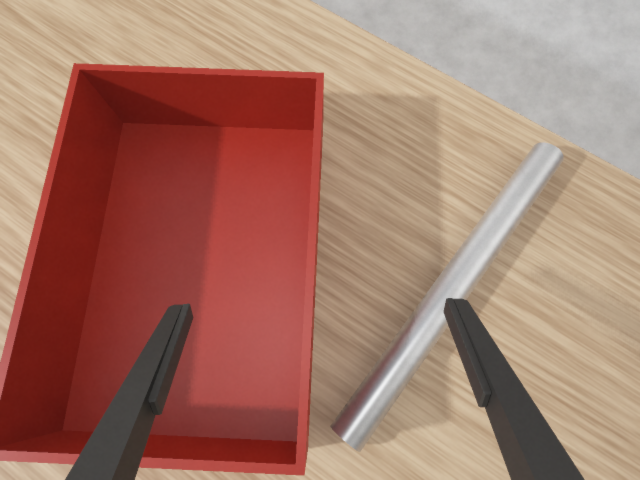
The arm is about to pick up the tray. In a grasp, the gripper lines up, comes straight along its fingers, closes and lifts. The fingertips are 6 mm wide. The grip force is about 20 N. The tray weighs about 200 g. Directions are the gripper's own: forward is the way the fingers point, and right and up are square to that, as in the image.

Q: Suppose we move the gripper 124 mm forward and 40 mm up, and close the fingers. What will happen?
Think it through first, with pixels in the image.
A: Open fingertips: (235, 81) and (391, 78)
Their height above the table: 73 mm
Way in: clear.
Between the pads: nothing. They close 18 mm to the side of it.
Answer: The fingers miss it, and close on air.
